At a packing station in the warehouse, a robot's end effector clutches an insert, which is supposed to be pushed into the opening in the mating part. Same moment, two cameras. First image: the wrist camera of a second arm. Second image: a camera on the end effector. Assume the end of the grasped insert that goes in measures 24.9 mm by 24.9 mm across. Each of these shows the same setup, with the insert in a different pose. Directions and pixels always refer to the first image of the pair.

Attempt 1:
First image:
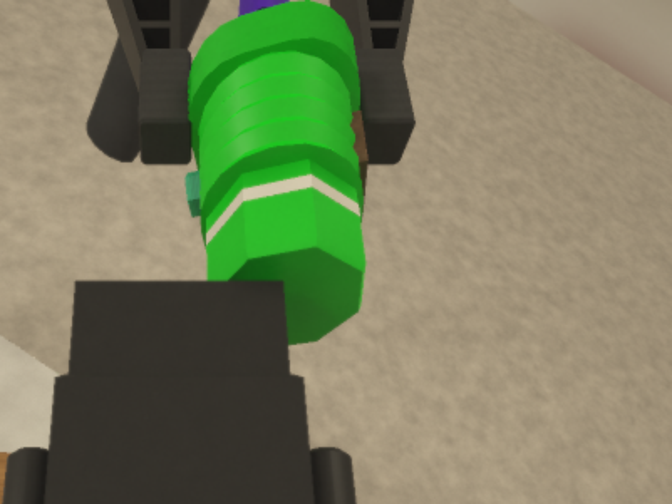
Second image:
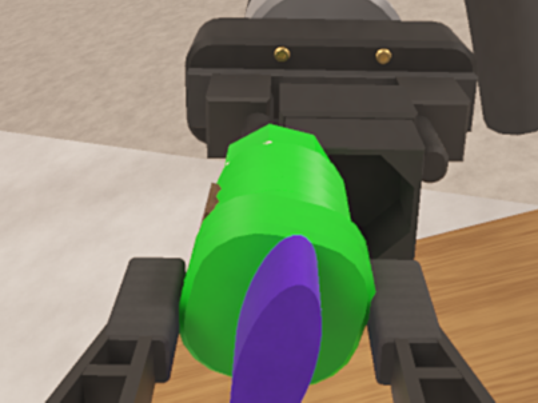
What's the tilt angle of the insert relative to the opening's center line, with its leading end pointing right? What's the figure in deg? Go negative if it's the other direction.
0.0

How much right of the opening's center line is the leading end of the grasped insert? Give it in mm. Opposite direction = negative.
18.9
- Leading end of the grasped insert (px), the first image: (286, 304)
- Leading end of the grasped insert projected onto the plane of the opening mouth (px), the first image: (286, 308)

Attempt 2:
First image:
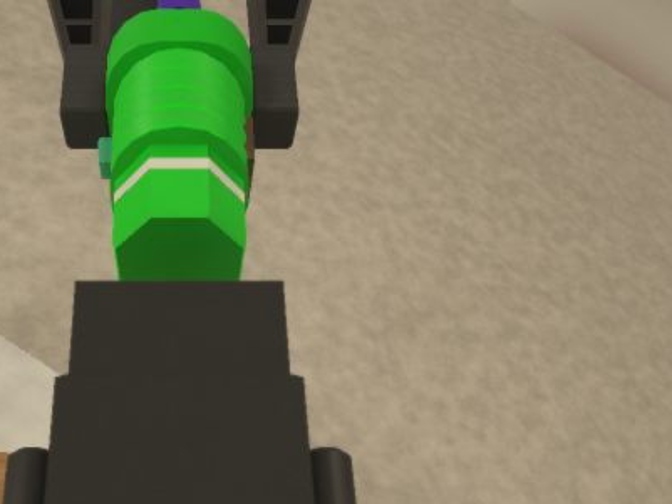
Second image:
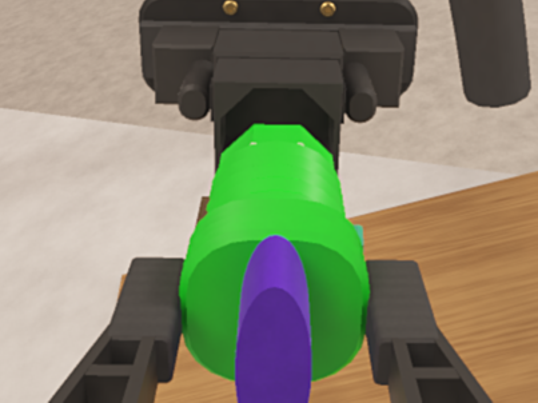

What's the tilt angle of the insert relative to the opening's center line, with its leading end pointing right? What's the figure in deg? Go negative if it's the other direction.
0.0

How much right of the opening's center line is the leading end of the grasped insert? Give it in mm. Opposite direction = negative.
0.0
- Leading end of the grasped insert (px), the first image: (179, 268)
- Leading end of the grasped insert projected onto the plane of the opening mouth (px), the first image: (179, 341)

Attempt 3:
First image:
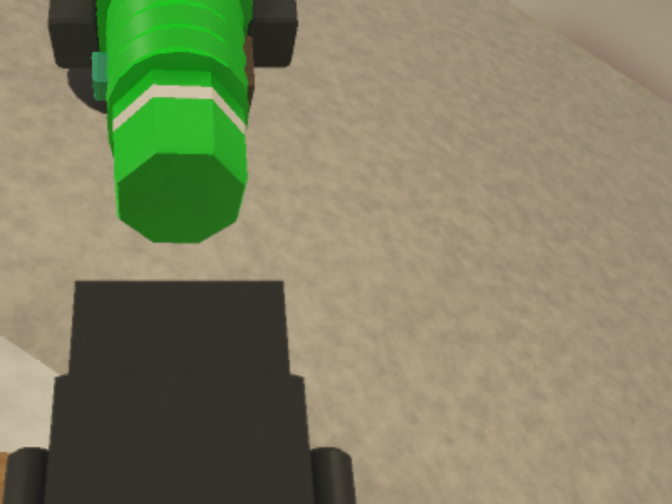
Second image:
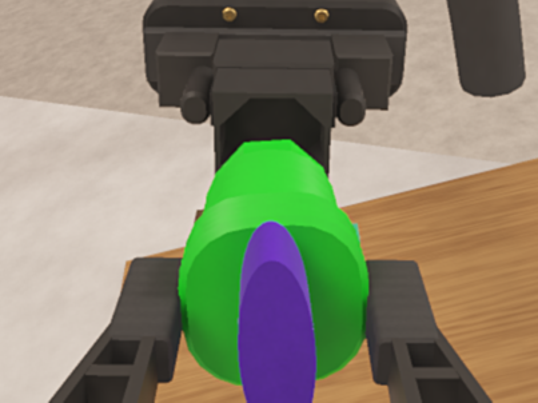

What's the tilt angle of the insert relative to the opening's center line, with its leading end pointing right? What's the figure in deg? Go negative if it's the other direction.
1.8

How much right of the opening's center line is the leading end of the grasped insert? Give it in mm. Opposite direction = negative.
0.1
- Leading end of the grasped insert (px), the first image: (179, 203)
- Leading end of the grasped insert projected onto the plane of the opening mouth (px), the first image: (179, 329)

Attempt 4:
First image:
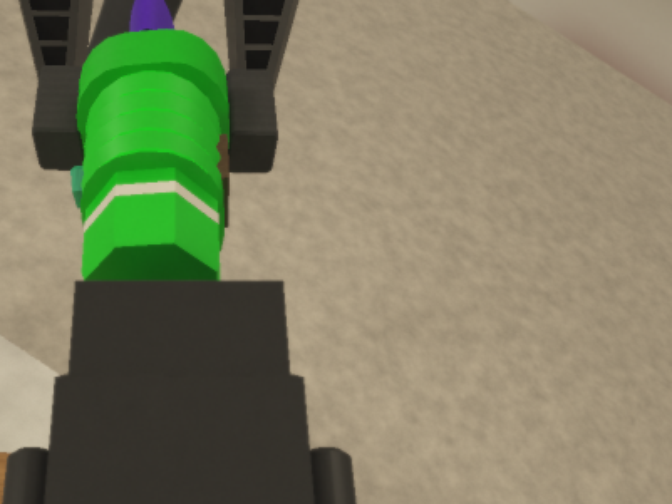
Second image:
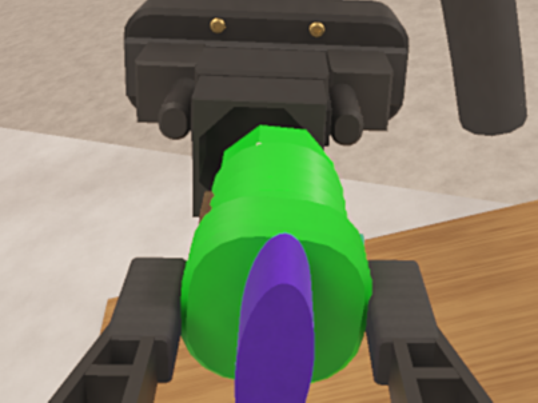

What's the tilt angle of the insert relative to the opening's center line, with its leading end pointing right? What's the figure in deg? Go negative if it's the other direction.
0.3

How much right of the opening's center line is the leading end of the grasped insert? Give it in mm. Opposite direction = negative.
-4.9
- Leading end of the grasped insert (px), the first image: (153, 294)
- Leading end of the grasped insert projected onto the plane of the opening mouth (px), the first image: (152, 336)

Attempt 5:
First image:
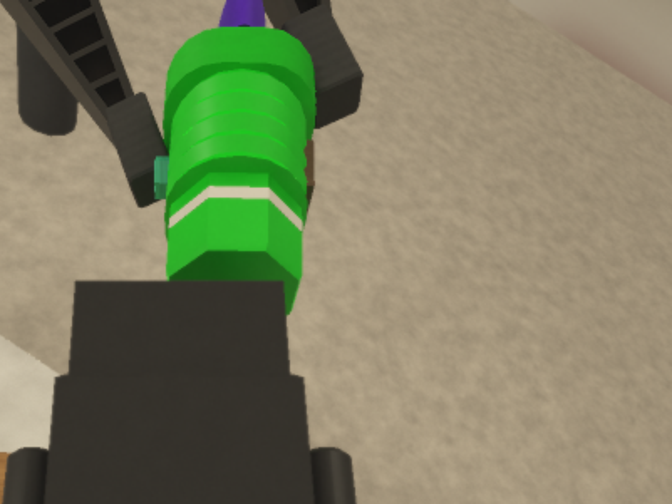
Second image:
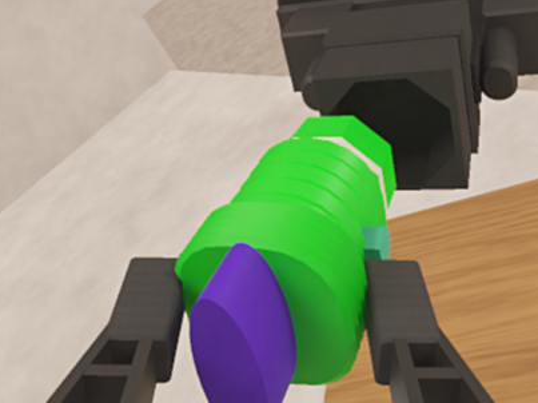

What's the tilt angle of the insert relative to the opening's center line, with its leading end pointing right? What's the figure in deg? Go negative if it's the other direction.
-3.3

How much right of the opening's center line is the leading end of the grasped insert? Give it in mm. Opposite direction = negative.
10.0
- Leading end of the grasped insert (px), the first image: (231, 296)
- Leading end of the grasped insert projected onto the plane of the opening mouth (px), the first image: (233, 343)
